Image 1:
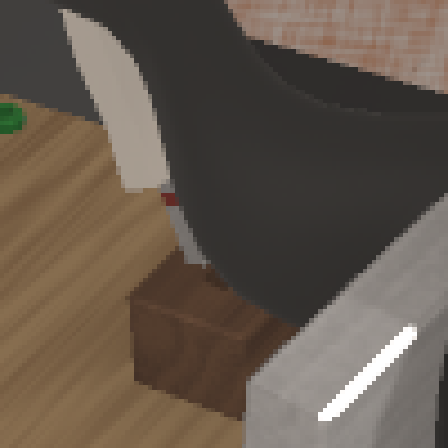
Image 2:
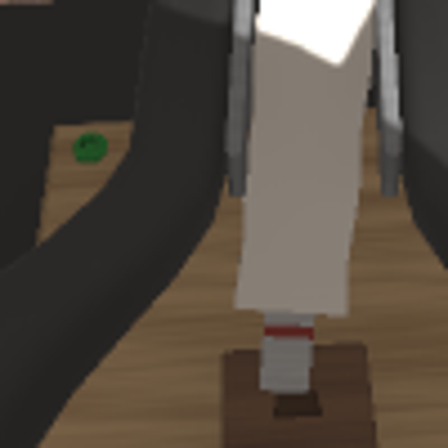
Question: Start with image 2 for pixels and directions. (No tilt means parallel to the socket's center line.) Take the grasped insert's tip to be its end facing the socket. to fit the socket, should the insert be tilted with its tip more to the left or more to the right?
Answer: right
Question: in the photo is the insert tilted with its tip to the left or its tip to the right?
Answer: left
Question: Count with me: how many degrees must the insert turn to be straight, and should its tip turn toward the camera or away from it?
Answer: 25.2 degrees, away from the camera.
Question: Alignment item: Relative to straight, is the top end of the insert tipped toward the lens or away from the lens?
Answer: The top end is tipped 25.2° away from the lens.
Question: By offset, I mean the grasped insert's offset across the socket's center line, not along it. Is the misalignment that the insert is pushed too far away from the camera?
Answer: Yes
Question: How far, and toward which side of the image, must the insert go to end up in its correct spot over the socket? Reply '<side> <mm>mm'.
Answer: right 1.2mm
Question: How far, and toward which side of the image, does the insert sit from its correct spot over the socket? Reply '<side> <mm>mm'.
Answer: left 1.2mm
